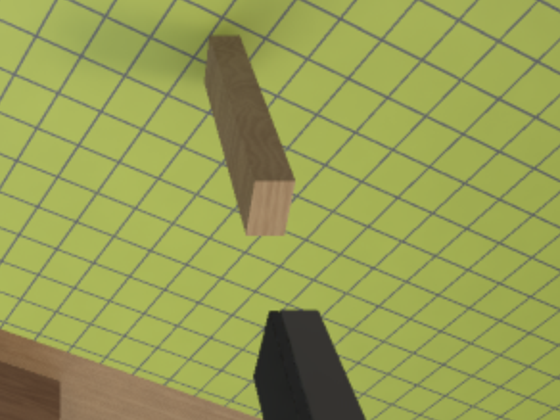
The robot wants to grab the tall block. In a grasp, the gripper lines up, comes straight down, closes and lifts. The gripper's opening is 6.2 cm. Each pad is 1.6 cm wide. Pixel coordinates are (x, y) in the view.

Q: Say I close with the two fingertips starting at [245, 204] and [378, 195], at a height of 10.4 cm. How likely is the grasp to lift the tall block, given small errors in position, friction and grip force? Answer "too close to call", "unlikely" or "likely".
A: unlikely
